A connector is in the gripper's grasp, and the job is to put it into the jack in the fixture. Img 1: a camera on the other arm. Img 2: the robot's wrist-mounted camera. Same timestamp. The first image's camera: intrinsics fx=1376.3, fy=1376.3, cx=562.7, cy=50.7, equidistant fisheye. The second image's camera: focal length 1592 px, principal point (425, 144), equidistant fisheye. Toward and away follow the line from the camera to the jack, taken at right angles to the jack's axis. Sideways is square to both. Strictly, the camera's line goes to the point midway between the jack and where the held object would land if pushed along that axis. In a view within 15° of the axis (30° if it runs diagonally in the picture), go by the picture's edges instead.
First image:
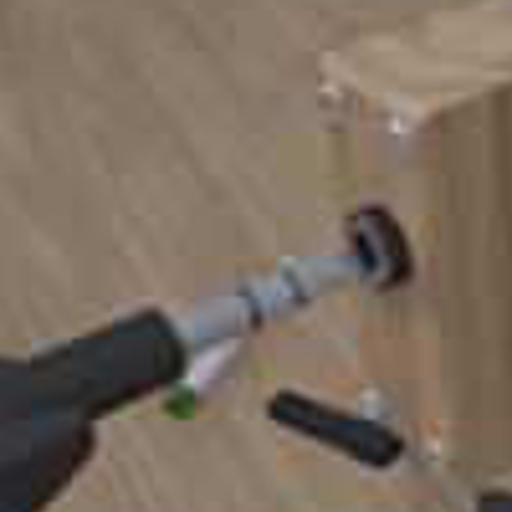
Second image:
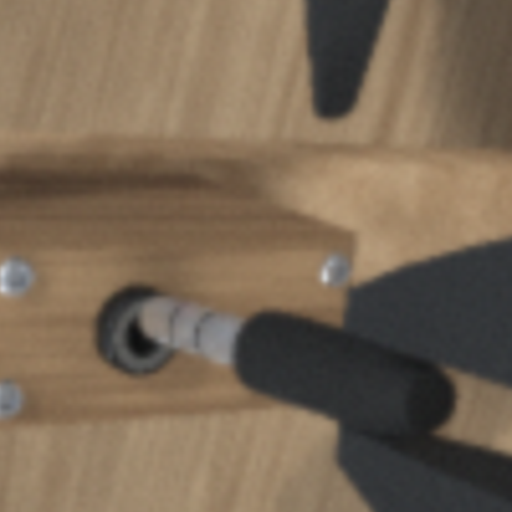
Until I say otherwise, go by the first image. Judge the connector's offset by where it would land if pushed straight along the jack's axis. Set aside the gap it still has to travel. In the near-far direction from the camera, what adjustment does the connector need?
Move it farther from the camera.

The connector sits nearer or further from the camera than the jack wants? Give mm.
Nearer, 6 mm.

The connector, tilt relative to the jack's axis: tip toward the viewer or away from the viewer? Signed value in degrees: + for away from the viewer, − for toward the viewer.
8

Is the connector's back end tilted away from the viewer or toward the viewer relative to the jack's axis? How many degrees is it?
8 degrees toward
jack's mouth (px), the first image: (366, 252)
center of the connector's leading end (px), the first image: (338, 266)
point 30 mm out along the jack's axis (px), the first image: (190, 329)
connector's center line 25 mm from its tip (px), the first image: (195, 330)
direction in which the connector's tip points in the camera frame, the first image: [0.66, -0.25, 0.70]
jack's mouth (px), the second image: (145, 334)
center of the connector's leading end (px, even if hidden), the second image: (158, 317)
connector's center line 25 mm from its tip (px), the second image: (248, 345)
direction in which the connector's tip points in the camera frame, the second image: [-0.60, -0.05, 0.80]
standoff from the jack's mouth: 8 mm
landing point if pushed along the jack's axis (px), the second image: (130, 303)
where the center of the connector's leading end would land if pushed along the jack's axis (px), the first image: (382, 246)

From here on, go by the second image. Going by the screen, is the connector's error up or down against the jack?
The error is up on the screen.

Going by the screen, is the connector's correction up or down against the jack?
The correction is down on the screen.
